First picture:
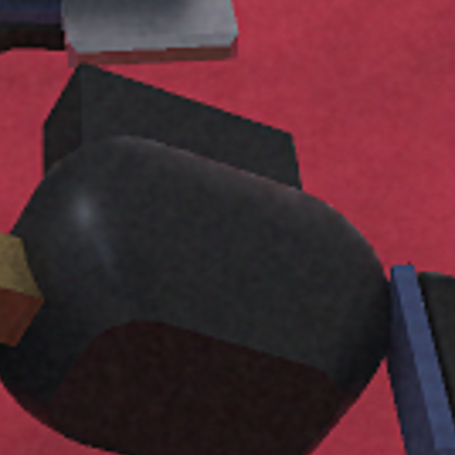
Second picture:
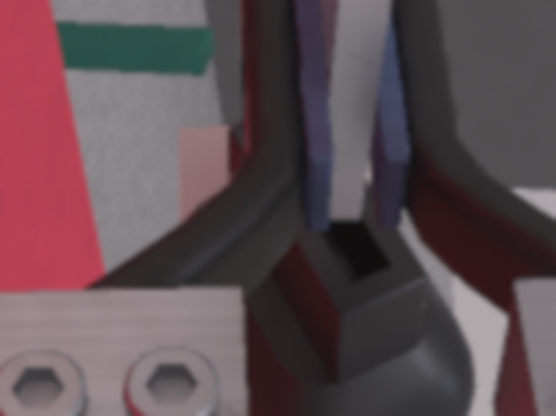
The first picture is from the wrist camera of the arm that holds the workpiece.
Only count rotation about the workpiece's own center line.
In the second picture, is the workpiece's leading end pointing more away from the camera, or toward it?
Toward
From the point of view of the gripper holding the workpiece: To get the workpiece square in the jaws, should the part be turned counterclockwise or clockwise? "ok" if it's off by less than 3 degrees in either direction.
Counterclockwise
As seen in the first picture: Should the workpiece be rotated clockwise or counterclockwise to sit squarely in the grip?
Counterclockwise
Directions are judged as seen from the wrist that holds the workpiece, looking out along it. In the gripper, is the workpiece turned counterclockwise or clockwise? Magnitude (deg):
25 degrees clockwise
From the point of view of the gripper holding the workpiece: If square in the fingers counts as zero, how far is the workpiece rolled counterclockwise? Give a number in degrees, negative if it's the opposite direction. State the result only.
-25
